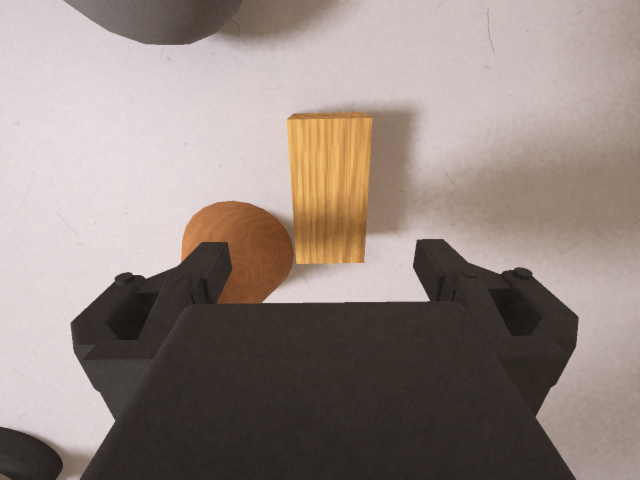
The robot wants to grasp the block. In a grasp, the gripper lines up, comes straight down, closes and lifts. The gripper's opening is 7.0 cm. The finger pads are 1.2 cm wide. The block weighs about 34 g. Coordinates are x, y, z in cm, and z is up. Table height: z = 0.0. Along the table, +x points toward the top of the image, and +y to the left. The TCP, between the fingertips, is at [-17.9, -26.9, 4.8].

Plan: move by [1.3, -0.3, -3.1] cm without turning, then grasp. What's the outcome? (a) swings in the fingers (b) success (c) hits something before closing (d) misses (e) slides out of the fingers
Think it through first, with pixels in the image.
Open fingertips: [251, 197] and [405, 195]
Their height above the table: 1.7 cm
Way in: clear.
The fingers overlap it by 1.1 cm from their tips.
Width at the pads: 3.0 cm
Once gripped, the pads press on it head-on.
Weight: about 34 g
Center of mass: [329, 189], 0.3 cm horizontally from the middle of where it's gripped
The pads can hold that.
Answer: b

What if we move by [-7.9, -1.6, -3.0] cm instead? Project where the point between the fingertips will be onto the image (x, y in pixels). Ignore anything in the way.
[348, 345]

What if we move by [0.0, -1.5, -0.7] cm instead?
[360, 245]

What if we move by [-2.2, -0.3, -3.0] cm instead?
[327, 263]

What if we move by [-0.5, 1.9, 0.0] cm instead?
[272, 265]
